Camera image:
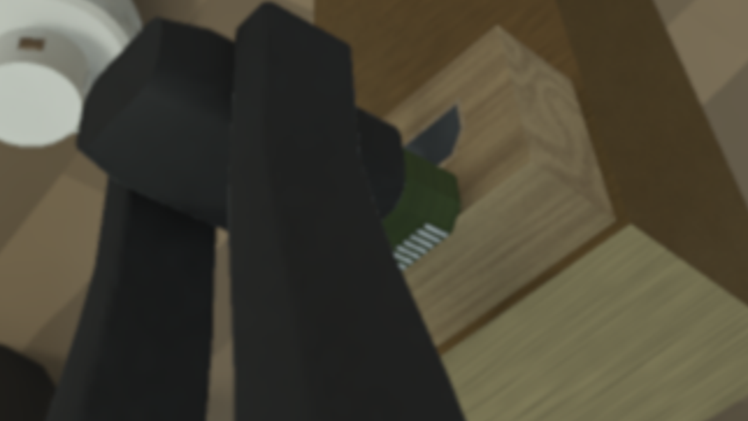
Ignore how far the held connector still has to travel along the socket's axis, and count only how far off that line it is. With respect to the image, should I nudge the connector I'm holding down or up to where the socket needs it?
up
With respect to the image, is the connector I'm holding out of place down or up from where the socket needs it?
down
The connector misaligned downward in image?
Yes
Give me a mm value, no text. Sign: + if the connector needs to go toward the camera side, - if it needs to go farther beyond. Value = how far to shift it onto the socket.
-10.0
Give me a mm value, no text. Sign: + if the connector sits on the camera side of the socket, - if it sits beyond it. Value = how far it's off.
10.0
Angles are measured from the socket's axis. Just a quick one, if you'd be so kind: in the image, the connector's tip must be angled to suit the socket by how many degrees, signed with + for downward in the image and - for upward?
+5°
